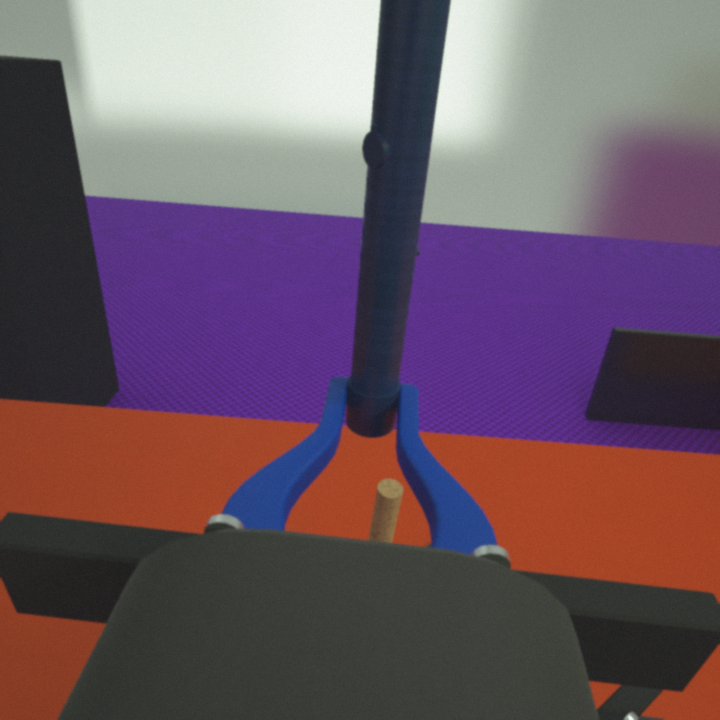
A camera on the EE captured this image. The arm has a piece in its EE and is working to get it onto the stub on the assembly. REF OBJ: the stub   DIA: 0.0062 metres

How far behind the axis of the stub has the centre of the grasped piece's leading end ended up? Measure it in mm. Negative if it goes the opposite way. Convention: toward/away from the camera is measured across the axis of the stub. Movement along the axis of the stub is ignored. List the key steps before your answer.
Leading end at (370, 422), stub at (390, 488)
Gap along the axis ≈ 12.3 mm
Pushed straight on, it lands at (364, 460)
Its miss has a component of 22.4 px away from the viewer
Scale that way ≈ 2.93 px/mm
Offset = 22.4 / 2.93 = 7.6 mm
Answer: 7.6
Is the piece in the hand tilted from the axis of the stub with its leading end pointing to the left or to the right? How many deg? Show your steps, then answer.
Leading end at (370, 422)
50 mm back along its center line: (392, 214)
If it were straight, that would be at (401, 215)
The difference has a component of 9.1 px to the left
At about 5.34 px/mm, that's 9.1 / 5.34 = 1.7 mm
Its tail end leans asin(1.7 / 50) = 2° that way, so its leading end points to the right
Answer: 2° right
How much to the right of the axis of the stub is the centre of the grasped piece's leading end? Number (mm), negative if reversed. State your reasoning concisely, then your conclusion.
Leading end at (370, 422), stub at (390, 488)
Gap along the axis ≈ 12.3 mm
Pushed straight on, it lands at (364, 460)
Its miss has a component of 30.4 px to the left
Scale that way ≈ 4.12 px/mm
Offset = 30.4 / 4.12 = 7.4 mm
Answer: -7.4
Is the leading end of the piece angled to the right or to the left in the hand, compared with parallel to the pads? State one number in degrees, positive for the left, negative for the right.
0
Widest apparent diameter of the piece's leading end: 50 px
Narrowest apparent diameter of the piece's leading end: 31 px
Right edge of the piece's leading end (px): (394, 426)
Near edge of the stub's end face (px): (389, 497)
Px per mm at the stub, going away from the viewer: 3.1
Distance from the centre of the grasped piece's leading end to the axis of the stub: 10.6 mm
